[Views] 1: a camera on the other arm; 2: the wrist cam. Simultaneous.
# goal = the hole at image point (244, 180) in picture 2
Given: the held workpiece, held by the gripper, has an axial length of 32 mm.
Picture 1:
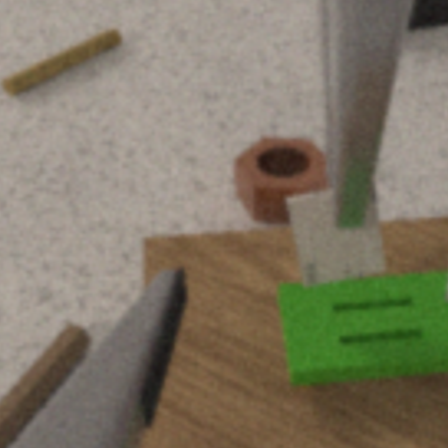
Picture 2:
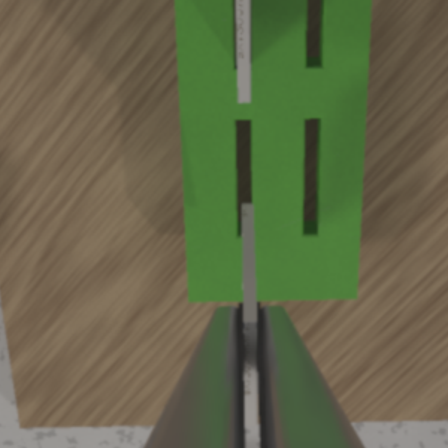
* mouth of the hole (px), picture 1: (373, 304)
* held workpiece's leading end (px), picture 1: (344, 277)
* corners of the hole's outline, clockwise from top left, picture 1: (332, 304), (412, 297), (415, 304), (334, 311)
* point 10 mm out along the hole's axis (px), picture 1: (376, 280)
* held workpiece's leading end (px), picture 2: (248, 255)
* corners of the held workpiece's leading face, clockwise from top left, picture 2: (241, 203), (253, 203), (253, 302), (243, 303)
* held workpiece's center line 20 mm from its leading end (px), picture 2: (249, 326)
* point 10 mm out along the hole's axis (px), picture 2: (245, 202)
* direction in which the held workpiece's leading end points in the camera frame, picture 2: [0.00, -0.61, 0.79]
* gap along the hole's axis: 12.5 mm
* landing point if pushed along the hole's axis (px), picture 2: (246, 224)
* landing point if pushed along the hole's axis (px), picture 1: (342, 307)

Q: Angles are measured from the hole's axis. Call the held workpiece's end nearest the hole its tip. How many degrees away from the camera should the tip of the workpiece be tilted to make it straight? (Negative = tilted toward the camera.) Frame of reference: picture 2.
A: 9°

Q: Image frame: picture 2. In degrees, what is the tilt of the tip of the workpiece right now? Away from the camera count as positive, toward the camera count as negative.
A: -9°

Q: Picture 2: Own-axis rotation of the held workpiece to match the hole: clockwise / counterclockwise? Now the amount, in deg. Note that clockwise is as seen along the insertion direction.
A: 0 deg

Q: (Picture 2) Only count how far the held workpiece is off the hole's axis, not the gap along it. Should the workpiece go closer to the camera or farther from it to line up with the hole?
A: Closer

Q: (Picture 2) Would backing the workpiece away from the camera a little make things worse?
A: Yes
